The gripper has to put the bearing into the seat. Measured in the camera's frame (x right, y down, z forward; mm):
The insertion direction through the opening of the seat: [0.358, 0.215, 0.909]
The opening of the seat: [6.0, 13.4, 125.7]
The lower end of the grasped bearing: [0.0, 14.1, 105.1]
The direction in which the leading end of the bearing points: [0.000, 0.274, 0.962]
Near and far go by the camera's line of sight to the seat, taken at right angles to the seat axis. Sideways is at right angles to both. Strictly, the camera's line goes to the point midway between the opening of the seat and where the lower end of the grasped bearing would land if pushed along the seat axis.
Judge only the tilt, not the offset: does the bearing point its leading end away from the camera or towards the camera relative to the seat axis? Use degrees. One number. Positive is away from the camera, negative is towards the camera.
19
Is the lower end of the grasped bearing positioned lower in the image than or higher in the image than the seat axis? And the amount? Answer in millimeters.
lower, 4.6 mm
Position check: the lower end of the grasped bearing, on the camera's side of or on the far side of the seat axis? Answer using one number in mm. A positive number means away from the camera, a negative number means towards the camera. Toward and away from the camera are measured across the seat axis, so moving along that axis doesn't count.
-3.2
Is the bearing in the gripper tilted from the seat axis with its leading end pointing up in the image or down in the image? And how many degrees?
down, 9 degrees
